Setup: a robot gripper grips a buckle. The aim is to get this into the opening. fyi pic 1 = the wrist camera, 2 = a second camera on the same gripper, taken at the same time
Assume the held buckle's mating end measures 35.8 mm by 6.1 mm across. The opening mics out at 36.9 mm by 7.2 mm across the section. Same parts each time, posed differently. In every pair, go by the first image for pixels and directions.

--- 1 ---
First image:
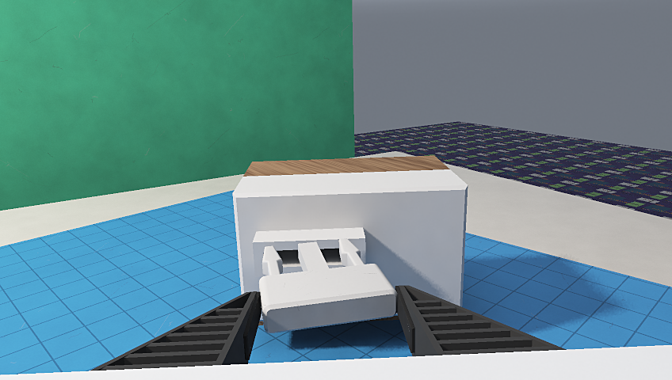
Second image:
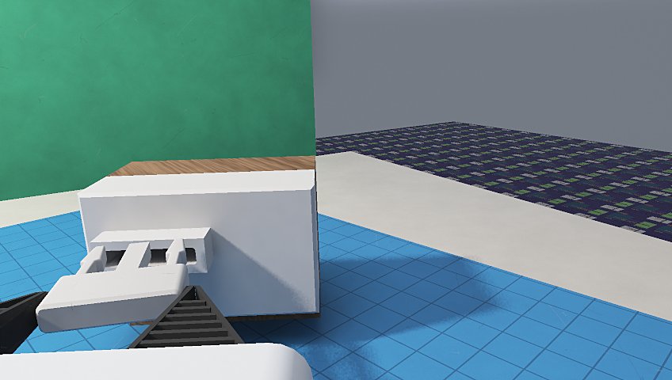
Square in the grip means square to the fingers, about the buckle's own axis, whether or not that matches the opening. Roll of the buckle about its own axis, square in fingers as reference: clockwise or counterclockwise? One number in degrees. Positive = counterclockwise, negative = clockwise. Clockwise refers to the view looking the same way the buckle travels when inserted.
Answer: 0
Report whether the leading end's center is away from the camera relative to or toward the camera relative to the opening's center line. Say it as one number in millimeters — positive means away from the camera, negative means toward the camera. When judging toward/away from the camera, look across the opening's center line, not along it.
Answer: -6
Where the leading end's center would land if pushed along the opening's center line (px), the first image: (307, 244)

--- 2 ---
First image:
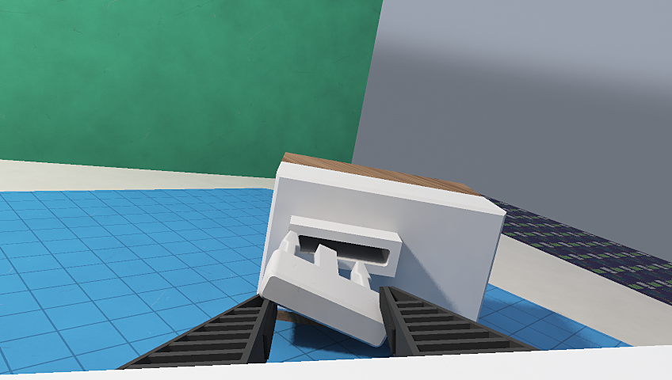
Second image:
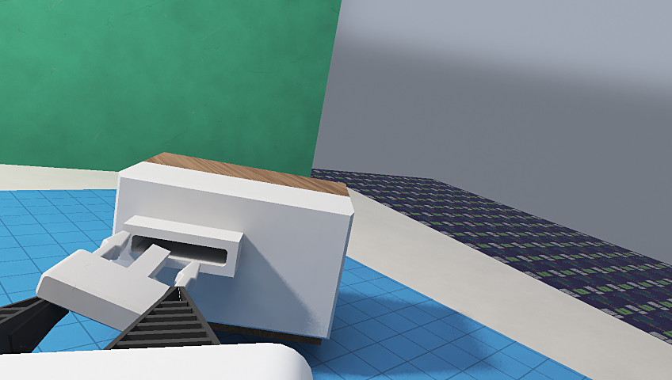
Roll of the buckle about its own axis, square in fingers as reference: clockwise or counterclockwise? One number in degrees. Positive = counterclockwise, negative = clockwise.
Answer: -28
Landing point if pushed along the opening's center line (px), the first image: (324, 252)

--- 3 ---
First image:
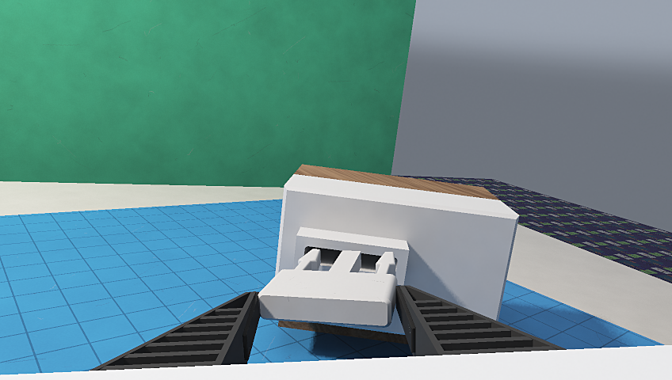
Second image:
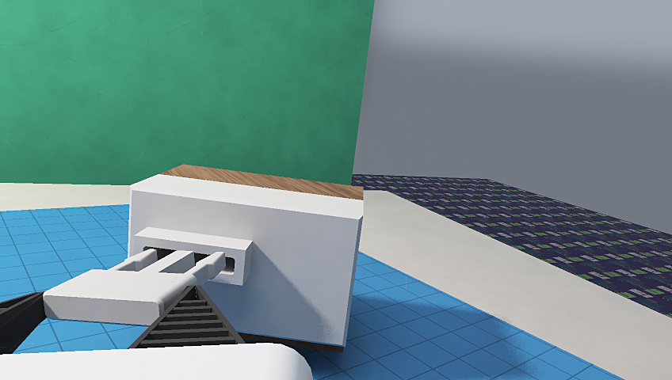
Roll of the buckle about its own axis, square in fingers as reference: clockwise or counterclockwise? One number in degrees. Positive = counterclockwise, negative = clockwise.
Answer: 0
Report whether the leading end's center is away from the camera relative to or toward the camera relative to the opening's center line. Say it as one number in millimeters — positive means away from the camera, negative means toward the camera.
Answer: -2
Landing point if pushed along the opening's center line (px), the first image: (352, 254)
